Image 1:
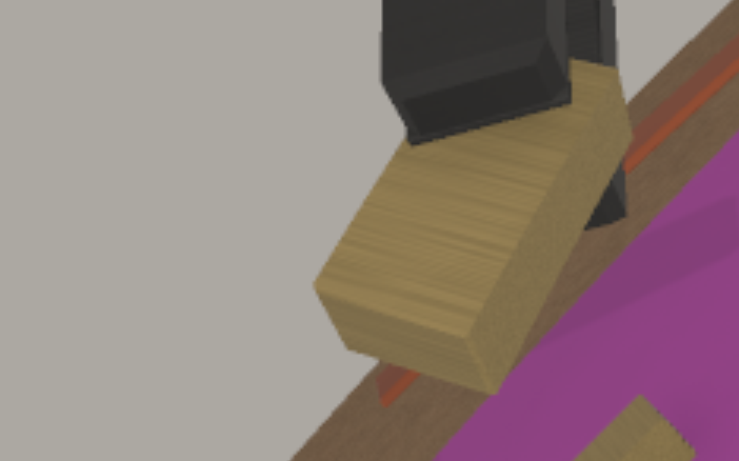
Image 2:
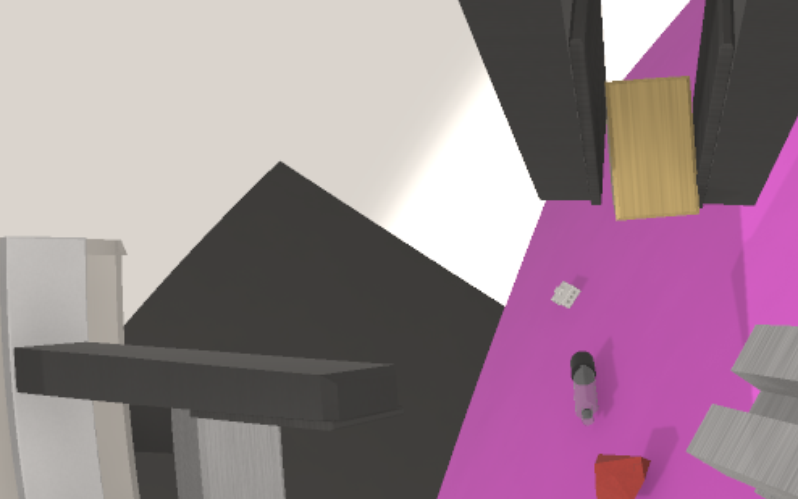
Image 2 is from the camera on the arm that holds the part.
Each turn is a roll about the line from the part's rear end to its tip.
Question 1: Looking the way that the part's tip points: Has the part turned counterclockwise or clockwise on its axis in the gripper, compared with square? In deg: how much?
counterclockwise, 6.0 deg
